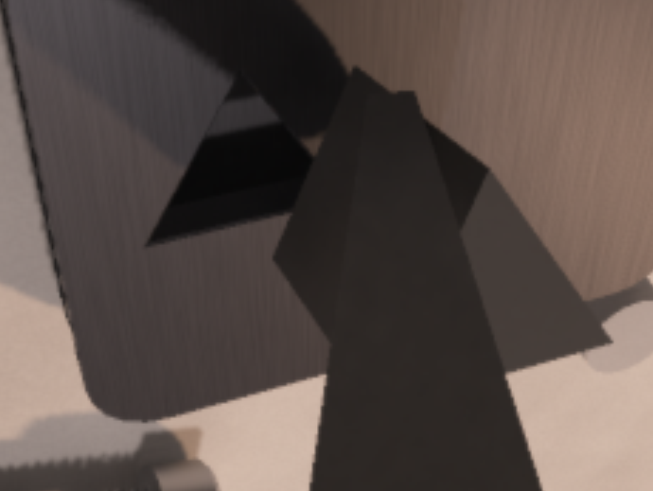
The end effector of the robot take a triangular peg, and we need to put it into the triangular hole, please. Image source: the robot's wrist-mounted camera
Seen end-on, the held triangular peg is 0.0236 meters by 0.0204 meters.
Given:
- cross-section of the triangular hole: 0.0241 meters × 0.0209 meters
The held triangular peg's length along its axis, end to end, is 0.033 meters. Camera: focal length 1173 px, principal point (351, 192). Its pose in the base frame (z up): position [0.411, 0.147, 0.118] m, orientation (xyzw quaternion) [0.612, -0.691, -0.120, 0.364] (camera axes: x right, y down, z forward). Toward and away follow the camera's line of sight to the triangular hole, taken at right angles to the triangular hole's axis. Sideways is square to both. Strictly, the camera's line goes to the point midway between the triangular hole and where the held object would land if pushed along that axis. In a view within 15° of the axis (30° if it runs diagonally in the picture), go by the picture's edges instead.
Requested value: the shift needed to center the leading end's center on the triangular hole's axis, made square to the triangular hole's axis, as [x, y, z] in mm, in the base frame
[-1.2, 11.8, 0.0]
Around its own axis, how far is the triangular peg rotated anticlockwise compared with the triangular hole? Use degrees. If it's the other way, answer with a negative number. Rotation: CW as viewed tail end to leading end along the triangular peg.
0
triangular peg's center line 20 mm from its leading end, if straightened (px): (438, 301)
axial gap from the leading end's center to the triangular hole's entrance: 6.7 mm
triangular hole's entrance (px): (246, 175)
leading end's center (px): (365, 179)
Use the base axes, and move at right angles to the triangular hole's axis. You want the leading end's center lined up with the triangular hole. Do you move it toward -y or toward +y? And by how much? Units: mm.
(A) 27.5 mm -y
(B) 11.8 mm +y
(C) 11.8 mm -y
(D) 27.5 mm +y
B
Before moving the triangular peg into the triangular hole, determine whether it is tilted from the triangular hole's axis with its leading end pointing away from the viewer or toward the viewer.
away
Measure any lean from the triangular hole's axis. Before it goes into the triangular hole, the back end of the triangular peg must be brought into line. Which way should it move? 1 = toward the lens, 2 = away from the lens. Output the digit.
2
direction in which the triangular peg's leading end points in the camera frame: [-0.34, -0.36, 0.87]
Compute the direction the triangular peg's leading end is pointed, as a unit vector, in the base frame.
[-0.30, -0.01, -0.95]
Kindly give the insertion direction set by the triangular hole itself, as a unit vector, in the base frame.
[0.00, 0.00, -1.00]
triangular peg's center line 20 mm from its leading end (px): (437, 252)
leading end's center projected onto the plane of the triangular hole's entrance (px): (344, 144)
